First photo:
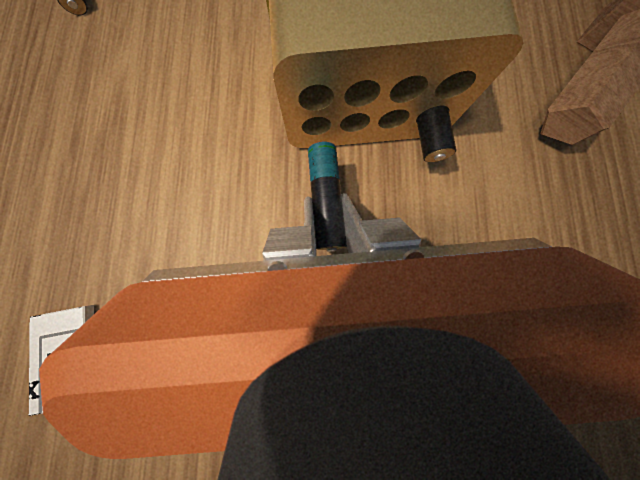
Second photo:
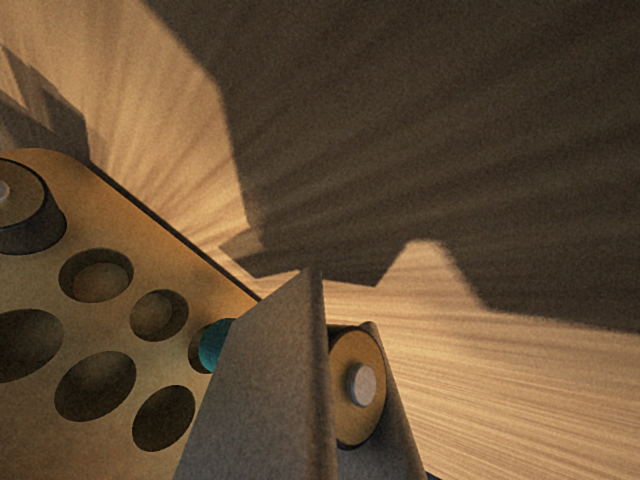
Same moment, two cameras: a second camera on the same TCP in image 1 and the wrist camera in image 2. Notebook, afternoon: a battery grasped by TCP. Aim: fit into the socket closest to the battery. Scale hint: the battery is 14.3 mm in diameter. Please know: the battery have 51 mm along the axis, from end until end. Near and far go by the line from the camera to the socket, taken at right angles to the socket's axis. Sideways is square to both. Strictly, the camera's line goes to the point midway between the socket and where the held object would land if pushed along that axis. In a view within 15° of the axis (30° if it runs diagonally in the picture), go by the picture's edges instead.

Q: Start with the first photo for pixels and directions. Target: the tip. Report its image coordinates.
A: (321, 148)
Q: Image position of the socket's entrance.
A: (316, 126)
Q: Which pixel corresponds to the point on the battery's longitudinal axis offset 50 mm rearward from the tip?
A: (331, 248)
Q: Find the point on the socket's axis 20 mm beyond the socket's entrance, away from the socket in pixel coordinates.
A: (320, 163)
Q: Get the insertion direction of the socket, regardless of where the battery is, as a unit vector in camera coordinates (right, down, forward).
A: [-0.08, -0.98, 0.16]
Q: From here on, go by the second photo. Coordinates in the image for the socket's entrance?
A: (213, 347)
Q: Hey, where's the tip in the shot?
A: (224, 344)
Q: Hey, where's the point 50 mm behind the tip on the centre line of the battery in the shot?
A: (357, 382)
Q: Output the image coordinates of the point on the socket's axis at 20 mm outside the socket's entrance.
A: (237, 356)
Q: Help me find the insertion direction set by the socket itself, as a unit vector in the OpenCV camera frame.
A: [-0.64, 0.25, 0.73]
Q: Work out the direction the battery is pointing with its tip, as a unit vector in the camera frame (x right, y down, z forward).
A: [-0.64, 0.25, 0.73]
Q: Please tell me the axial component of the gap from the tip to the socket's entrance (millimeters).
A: 11.4 mm
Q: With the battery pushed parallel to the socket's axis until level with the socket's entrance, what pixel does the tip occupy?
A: (212, 340)
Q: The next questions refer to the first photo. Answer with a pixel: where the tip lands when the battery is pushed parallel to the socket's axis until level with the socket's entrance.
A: (319, 128)
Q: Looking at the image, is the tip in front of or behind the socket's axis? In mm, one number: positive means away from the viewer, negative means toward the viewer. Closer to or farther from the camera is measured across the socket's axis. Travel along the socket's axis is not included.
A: 1.6
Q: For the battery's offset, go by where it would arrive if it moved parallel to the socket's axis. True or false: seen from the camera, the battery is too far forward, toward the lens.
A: False
